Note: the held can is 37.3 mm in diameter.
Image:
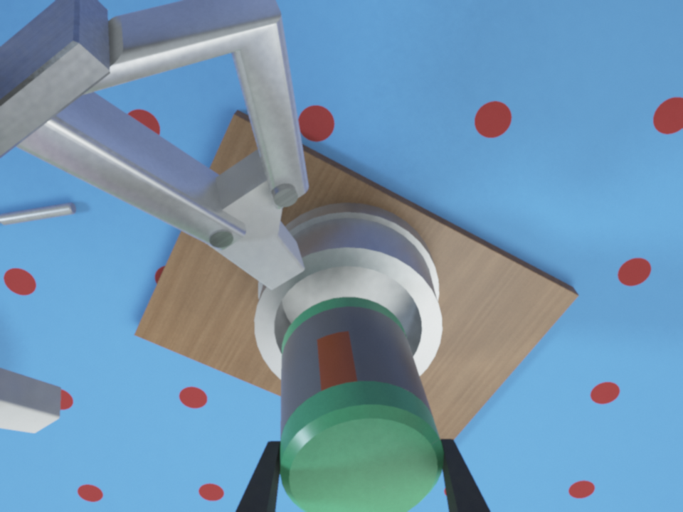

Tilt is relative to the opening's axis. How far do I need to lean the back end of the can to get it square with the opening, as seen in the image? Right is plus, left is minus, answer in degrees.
-6°

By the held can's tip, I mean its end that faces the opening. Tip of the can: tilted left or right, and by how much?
Left by 6°

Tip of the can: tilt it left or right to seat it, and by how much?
Right by 6°

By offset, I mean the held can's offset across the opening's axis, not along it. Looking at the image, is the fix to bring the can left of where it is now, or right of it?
The fix is to bring it right.

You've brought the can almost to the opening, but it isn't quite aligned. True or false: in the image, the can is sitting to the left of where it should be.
True

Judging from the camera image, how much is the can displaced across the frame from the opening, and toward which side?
1.1 mm toward the left

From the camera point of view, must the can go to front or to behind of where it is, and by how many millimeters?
To behind, 0.8 mm
